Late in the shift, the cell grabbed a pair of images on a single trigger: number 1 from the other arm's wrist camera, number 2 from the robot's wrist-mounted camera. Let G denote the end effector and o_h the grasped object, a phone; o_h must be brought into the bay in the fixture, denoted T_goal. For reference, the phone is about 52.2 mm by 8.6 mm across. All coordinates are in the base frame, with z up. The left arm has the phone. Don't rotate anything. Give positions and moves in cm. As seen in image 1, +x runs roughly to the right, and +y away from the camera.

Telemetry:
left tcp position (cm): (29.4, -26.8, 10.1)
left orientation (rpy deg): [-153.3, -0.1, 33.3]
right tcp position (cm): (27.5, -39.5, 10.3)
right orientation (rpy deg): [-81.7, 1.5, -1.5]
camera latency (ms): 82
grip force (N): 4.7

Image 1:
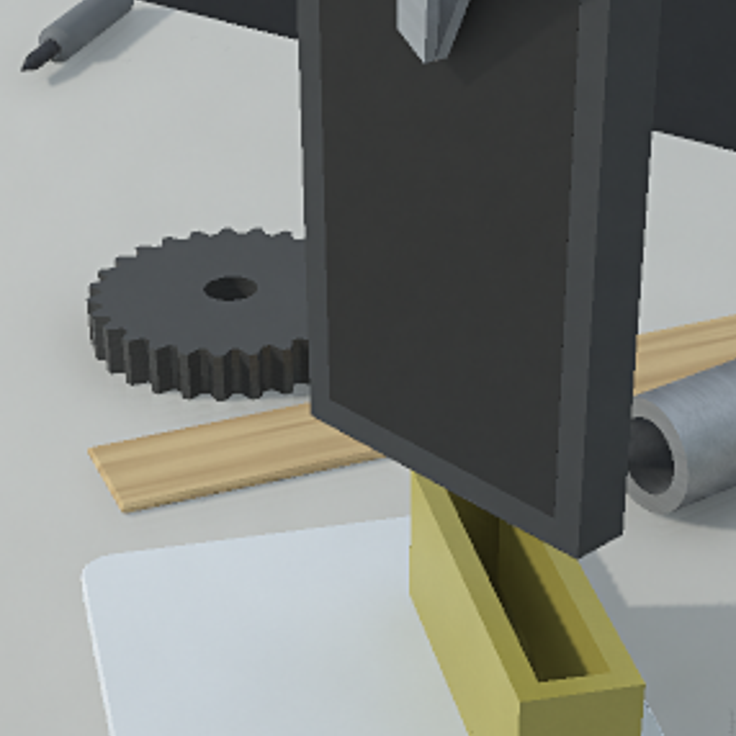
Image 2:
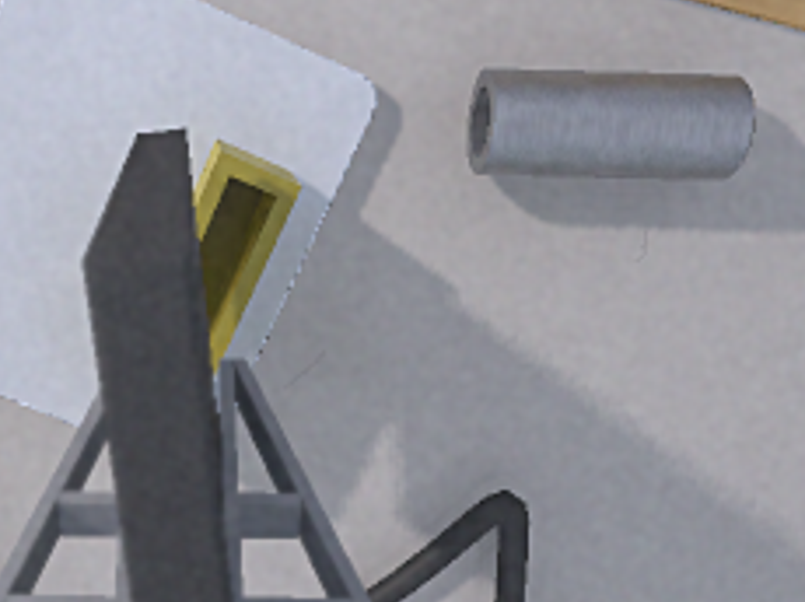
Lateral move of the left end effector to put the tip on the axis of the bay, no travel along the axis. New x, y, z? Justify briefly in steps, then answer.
Now at (29.4, -26.8, 10.1)
Move by (0.8, -0.6, 0.0)
x: 29.4 + 0.8 = 30.2
y: -26.8 - 0.6 = -27.4
z: 10.1 + 0.0 = 10.1
Final answer: (30.2, -27.4, 10.1)
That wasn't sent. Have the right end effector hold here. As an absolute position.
(27.5, -39.5, 10.3)
